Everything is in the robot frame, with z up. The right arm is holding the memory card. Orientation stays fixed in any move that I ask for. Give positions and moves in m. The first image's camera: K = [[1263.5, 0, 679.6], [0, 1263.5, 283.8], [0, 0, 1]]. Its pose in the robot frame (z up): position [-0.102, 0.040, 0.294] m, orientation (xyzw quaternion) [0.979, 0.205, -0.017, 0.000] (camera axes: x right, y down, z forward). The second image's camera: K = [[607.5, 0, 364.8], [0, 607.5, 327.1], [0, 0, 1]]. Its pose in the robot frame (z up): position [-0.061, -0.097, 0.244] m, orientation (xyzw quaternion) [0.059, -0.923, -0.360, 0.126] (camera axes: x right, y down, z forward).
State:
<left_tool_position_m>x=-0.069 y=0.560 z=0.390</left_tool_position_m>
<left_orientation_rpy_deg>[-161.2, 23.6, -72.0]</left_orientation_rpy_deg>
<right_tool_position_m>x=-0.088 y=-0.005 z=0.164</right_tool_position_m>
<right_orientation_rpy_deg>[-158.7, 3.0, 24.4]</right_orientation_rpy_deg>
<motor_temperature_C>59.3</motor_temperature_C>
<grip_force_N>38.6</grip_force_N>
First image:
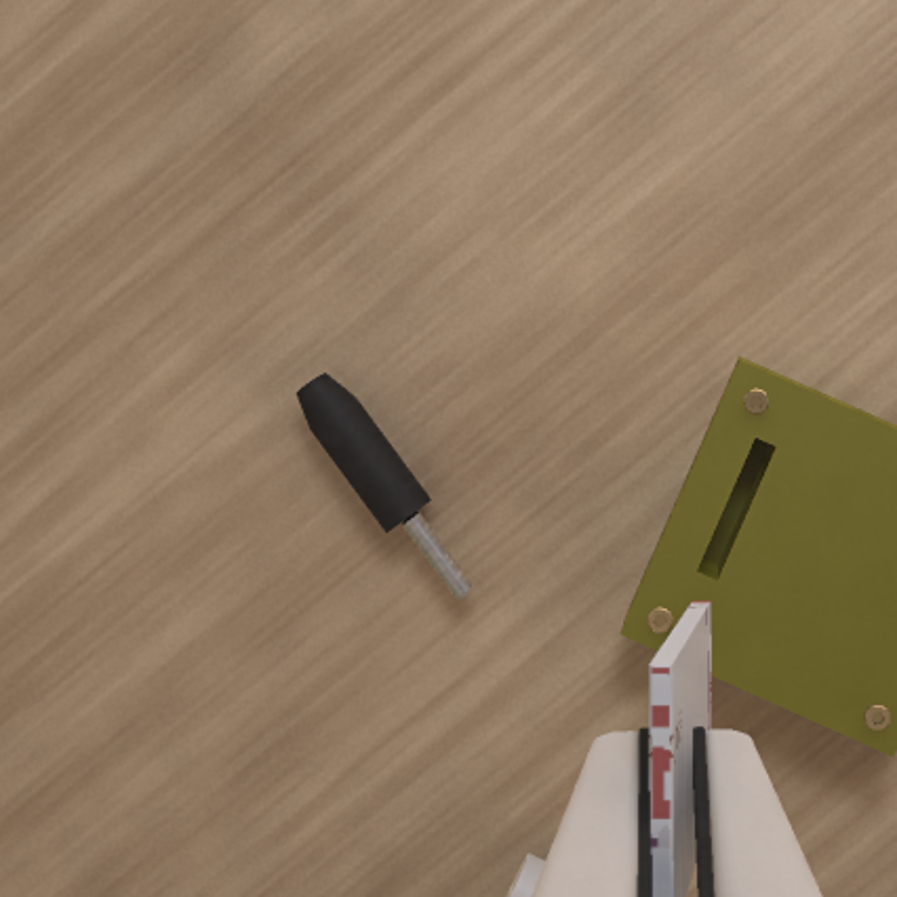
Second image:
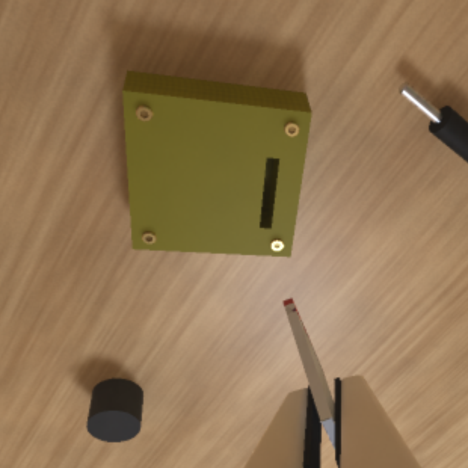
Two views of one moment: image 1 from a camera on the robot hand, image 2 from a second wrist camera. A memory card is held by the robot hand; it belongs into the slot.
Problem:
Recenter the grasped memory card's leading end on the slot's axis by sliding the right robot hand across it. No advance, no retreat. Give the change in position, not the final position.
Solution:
x=0.001 y=0.011 z=0.000

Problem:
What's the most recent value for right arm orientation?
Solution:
[-158.7, 3.0, 24.4]
